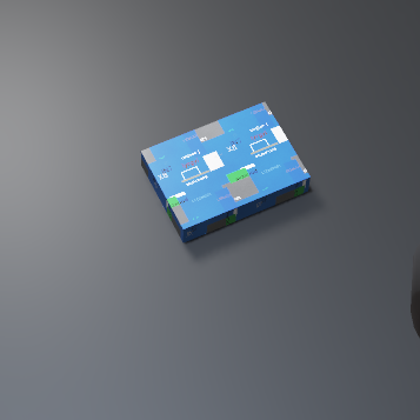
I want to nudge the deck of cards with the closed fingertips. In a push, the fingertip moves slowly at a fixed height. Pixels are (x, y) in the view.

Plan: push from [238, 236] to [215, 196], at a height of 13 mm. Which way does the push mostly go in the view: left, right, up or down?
up

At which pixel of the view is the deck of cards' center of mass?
[224, 171]

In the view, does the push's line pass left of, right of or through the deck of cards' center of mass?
Left of it

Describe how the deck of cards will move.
It slides, and turns clockwise by about 10° (seen from above).
